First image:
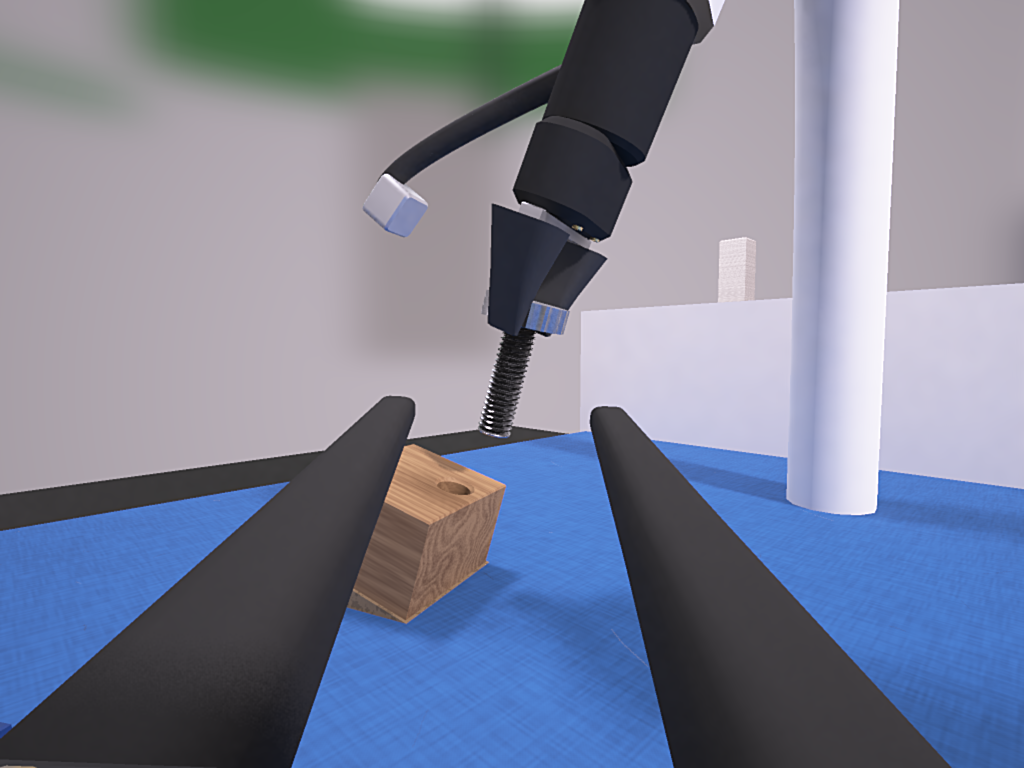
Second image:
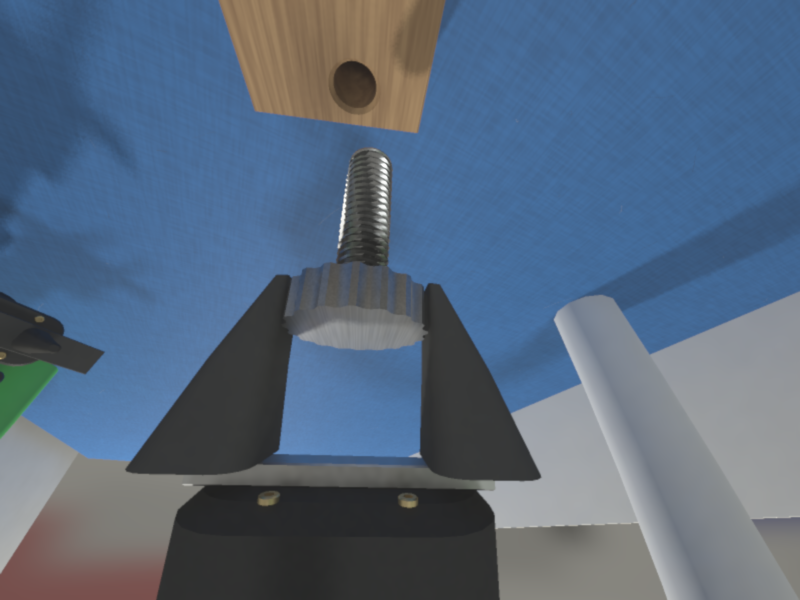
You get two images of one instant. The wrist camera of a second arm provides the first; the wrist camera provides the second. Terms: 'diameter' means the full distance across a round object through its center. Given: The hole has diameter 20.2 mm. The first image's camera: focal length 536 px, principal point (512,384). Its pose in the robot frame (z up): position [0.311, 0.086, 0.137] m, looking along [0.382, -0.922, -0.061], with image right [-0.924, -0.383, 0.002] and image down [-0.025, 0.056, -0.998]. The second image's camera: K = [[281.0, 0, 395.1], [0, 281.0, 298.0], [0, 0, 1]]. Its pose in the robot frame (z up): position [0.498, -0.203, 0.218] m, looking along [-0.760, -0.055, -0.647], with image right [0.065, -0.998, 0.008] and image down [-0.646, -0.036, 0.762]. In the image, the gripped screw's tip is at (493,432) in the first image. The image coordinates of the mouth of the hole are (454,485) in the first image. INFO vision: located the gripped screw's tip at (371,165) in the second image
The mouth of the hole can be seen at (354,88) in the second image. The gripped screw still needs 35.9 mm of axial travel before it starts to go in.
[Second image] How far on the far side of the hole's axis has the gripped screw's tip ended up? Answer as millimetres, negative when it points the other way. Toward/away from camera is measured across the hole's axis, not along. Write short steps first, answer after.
The second image: tip at (371,165), hole at (354,88)
The first image: tip at (493,432), hole at (454,485)
Let g be the gap along the axis, d the offset away from the second image's camera, and s the offset to the right in the second image
s ≈ 11.3 mm
In the second image it looks 25.7 mm out along the axis: 0.5 g + 0.86 d - 0.06 s = 25.7
In the first image it looks 34.8 mm out along the axis: 0.93 g - 0.2 d + 0.32 s = 34.8
Solving: g = 35.7 mm, d = 9.9 mm
Final answer: 9.9

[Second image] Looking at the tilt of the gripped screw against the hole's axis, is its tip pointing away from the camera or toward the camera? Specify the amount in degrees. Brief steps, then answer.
If it were straight, the gripped screw would be seen about 41° from end-on
It's seen about 41° from end-on
Its rear end leans 41 - 41 = 0°
Final answer: 0°

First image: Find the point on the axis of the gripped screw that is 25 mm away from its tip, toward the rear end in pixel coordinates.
(504,391)

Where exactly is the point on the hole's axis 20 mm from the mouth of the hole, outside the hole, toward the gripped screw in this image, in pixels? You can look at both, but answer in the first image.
(462,454)

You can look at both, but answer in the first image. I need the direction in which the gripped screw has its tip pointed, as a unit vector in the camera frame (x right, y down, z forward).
[-0.25, 0.95, 0.18]

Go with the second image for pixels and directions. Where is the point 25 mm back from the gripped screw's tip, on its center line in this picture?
(367,208)

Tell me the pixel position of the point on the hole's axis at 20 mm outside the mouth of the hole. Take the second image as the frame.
(350,116)

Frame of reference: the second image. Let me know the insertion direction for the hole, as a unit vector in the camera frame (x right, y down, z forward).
[0.03, -0.91, 0.41]

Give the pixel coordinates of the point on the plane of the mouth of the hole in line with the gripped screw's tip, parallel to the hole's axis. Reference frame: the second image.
(375,114)

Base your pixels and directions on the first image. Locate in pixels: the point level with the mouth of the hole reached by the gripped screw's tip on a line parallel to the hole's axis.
(478,488)

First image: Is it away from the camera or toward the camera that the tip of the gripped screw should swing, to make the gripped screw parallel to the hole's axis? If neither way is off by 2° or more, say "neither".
neither

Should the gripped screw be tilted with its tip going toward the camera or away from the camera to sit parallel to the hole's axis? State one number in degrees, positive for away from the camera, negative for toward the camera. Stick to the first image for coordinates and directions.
0
